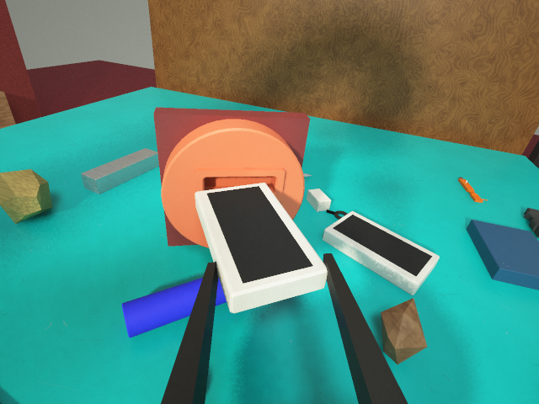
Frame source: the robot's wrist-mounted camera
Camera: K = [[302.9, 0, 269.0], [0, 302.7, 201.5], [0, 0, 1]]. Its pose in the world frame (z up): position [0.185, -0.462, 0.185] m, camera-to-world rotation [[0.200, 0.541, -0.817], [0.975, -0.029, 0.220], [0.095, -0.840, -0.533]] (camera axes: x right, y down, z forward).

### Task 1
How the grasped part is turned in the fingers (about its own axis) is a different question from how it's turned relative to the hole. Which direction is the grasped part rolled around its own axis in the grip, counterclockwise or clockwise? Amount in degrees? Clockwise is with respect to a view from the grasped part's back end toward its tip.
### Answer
8° clockwise
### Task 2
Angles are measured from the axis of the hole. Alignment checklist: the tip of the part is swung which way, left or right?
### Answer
left
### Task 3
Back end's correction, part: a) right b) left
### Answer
b
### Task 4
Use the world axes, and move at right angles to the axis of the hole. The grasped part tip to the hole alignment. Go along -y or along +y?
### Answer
+y
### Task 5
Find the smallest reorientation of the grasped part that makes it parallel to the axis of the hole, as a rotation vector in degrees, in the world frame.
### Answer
[0, 0, -10]
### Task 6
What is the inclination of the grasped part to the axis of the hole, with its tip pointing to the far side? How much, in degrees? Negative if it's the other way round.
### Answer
-3
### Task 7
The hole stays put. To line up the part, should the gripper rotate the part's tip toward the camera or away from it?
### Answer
Rotate the tip 3° away from the camera.
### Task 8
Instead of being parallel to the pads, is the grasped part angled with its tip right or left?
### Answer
left
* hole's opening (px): (240, 187)
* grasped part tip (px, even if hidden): (231, 194)
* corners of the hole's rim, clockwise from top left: (204, 178), (276, 177), (274, 195), (204, 196)
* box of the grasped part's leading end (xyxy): [196, 183, 264, 206]
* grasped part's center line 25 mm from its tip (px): (241, 214)
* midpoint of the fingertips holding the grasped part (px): (270, 263)
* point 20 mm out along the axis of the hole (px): (244, 201)
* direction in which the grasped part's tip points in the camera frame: [-0.36, -0.54, 0.76]
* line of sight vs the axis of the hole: 31°
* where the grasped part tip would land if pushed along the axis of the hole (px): (230, 190)
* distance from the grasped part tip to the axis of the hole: 7.8 mm
